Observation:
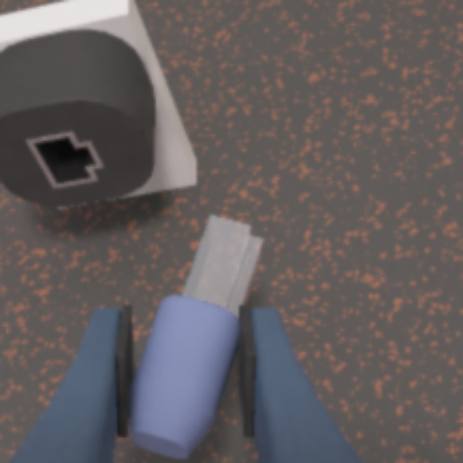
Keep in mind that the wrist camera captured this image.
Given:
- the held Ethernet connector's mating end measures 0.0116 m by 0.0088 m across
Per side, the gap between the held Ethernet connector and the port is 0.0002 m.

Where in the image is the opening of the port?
[63, 160]

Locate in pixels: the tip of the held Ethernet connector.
[230, 236]

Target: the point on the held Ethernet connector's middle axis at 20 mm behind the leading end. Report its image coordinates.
[192, 345]

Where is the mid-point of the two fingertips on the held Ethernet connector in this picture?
[185, 342]

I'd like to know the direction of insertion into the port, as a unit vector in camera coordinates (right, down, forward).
[0.00, -0.88, 0.48]

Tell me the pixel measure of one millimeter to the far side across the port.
3.6

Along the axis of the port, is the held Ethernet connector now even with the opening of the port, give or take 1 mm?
no

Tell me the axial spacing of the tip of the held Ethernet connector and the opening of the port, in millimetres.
25.8 mm

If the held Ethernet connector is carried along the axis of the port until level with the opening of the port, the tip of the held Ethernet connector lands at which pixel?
[226, 116]

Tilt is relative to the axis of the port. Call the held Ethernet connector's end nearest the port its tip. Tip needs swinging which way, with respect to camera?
Away from the camera.

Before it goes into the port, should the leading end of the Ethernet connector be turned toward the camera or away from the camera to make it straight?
away

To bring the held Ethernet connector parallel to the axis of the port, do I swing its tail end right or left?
right

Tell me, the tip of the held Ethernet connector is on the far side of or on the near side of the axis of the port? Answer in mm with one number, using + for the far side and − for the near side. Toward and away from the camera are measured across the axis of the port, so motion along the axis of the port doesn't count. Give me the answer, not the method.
-12.9

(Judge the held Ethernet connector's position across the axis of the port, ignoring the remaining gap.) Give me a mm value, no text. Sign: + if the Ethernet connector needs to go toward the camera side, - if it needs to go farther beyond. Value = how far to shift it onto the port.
-12.9

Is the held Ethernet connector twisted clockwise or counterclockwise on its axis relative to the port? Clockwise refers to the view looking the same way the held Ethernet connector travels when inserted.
clockwise

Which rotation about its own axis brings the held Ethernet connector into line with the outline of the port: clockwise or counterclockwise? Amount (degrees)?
counterclockwise, 15 deg
